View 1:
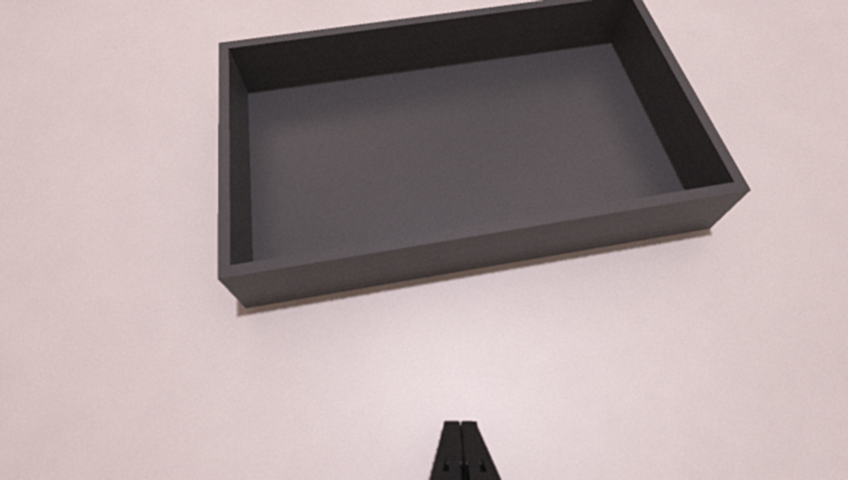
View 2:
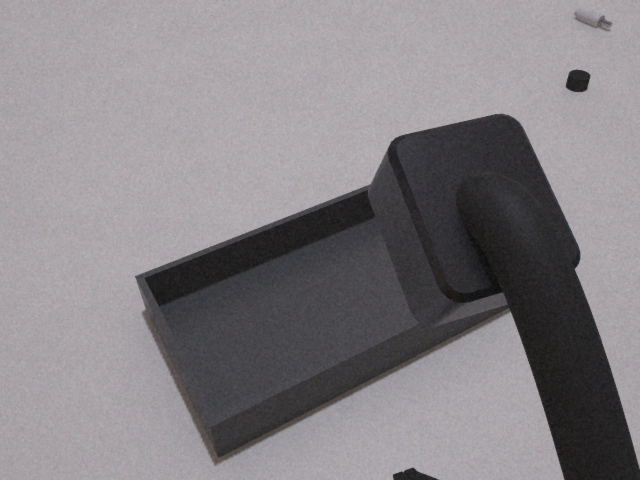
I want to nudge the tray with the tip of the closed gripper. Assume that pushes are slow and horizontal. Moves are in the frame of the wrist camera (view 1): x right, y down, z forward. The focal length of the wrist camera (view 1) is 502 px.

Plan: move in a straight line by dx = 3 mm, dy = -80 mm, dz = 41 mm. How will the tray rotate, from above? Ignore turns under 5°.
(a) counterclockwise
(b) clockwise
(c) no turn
c
